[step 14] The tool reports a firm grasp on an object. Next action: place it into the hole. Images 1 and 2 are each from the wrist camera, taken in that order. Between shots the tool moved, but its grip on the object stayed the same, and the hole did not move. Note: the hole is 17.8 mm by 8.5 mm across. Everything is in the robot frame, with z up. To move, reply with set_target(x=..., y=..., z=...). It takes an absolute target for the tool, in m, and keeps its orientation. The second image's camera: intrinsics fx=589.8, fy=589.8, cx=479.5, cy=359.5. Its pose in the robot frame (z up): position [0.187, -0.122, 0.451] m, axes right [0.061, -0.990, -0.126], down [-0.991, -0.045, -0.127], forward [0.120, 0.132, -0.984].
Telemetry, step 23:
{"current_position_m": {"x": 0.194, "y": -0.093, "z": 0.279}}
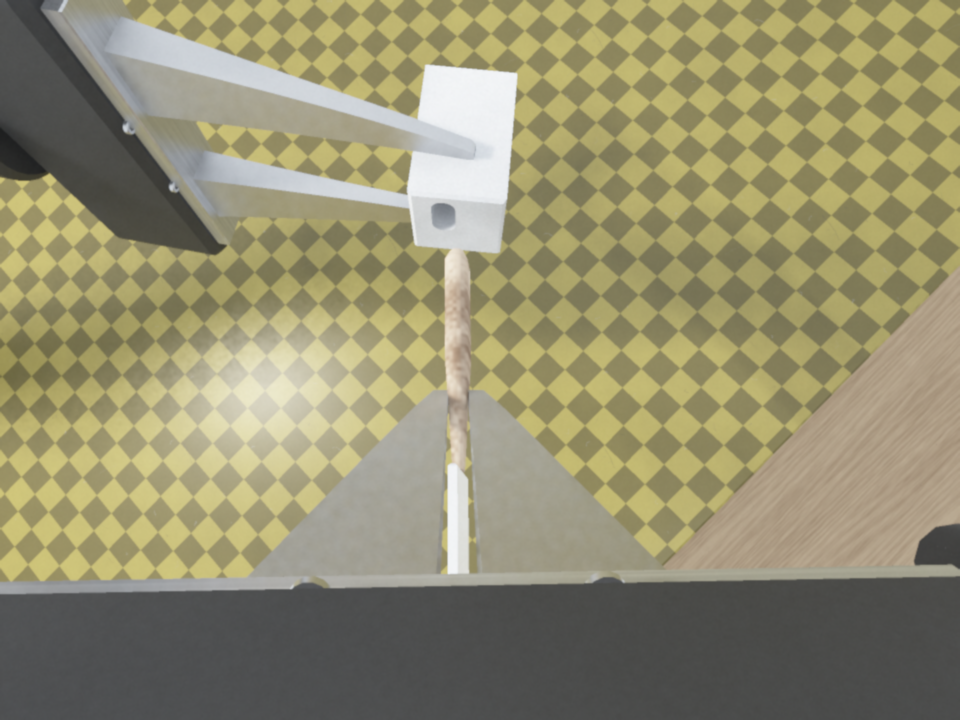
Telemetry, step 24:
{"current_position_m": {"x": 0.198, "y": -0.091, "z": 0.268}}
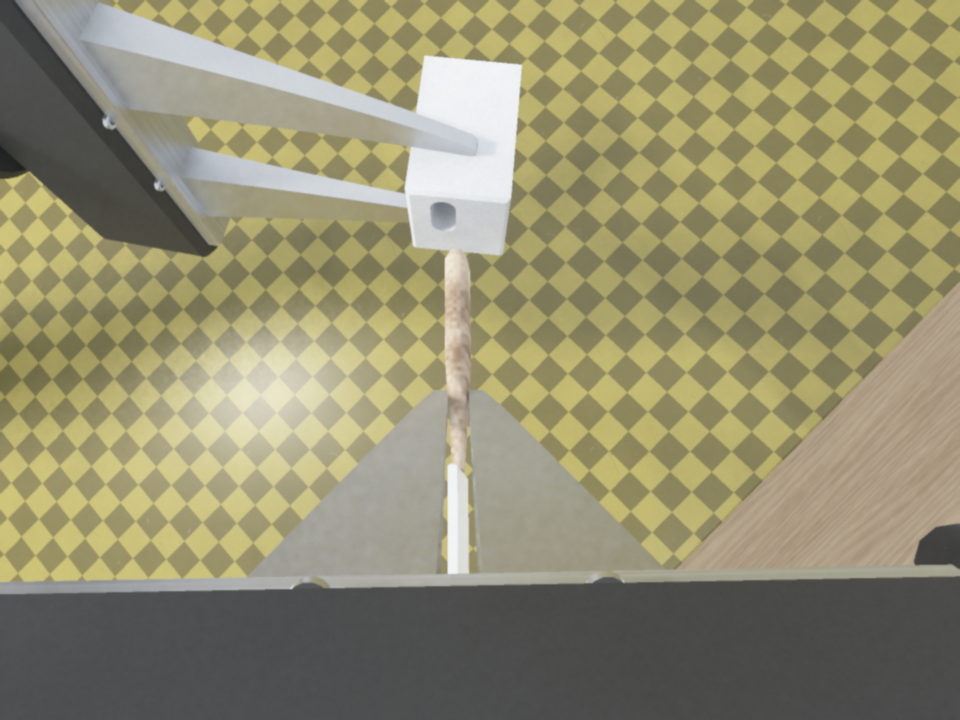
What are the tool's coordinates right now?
{"x": 0.198, "y": -0.091, "z": 0.268}

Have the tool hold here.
set_target(x=0.198, y=-0.091, z=0.268)
